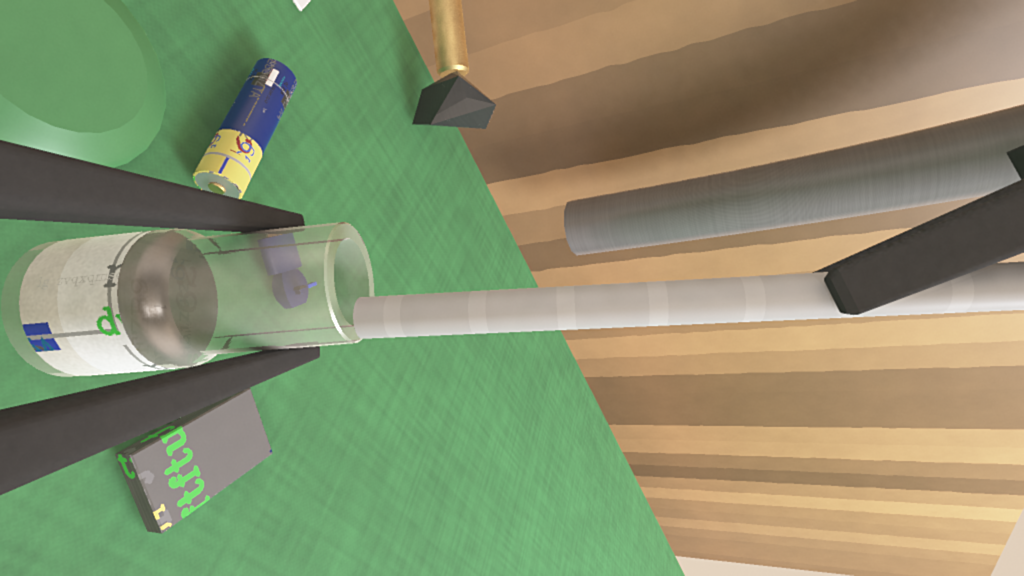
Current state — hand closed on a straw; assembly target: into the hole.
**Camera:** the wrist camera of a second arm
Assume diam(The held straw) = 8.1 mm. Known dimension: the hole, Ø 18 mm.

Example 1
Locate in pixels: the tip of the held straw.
[361, 317]
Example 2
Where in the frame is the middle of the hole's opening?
[352, 282]
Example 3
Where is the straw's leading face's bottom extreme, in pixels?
[362, 338]
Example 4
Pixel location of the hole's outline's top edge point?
[349, 238]
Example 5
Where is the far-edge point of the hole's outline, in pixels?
[368, 282]
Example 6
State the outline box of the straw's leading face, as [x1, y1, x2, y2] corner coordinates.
[353, 297, 369, 338]
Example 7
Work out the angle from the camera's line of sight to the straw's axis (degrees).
67°
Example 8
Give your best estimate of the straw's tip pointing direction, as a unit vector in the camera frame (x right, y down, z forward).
[-0.99, 0.05, 0.13]
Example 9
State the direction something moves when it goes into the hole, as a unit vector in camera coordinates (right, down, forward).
[-0.99, 0.09, 0.11]
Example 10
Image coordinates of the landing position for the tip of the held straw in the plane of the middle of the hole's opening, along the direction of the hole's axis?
[346, 319]
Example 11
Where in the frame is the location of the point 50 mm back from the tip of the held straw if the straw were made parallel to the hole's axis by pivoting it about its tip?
[622, 295]
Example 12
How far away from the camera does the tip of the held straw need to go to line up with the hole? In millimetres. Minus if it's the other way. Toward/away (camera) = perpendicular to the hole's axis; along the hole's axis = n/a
5
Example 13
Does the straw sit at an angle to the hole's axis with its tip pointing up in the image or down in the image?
up
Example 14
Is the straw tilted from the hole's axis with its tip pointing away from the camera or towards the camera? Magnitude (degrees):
away, 1°
